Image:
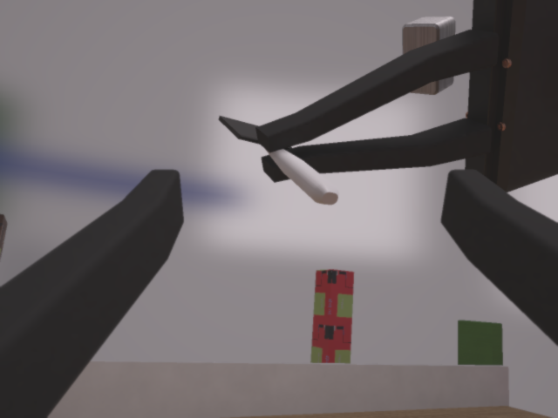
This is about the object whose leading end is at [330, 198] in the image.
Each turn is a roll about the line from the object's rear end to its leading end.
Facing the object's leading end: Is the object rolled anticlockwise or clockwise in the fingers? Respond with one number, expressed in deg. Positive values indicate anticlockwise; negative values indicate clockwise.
-29

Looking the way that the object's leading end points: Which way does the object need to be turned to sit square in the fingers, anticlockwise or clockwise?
Clockwise

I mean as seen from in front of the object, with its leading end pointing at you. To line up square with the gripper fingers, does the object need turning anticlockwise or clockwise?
Anticlockwise

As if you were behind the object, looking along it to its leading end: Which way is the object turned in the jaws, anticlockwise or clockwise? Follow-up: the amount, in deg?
Anticlockwise, 29 degrees
